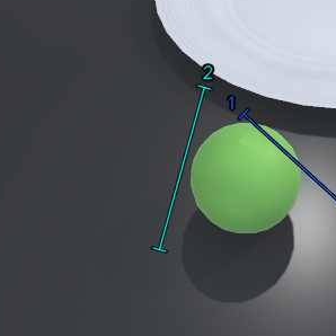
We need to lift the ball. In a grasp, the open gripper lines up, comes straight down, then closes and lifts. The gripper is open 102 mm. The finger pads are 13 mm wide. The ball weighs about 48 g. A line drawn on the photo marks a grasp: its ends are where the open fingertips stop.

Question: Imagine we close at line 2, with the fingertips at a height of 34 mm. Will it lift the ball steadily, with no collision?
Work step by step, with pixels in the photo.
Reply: Open fingertips: [159, 249] and [204, 87]
Way in: clear.
The fingers overlap it by 5 mm from their tips.
They only catch its edge, so the first finger pushes it aside.
Answer: No
